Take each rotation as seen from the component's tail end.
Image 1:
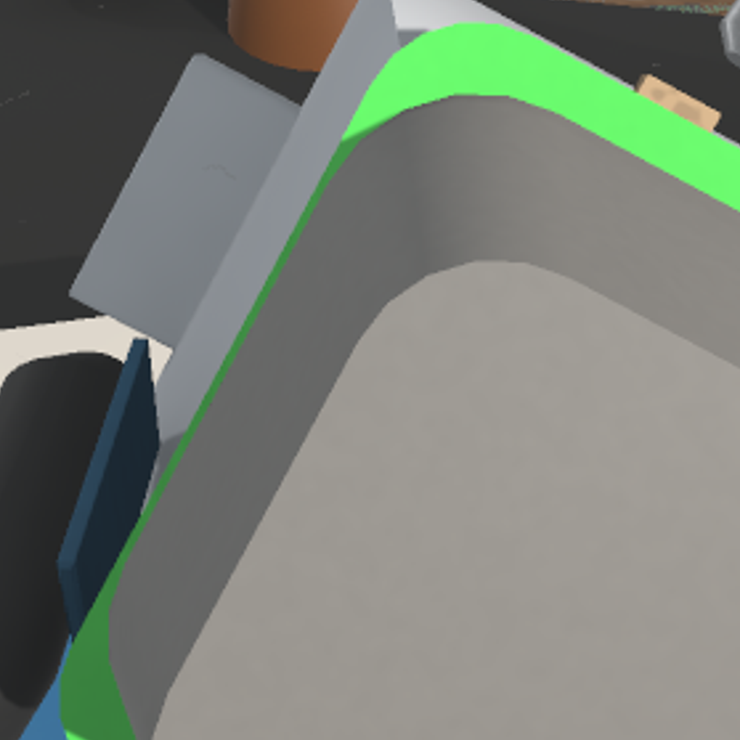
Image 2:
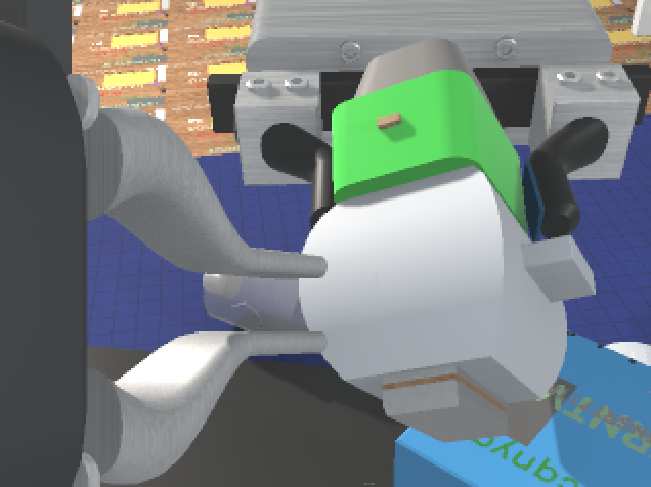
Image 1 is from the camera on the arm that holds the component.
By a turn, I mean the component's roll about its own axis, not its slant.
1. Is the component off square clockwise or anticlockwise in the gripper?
Clockwise
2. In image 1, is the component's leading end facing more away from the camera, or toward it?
Away
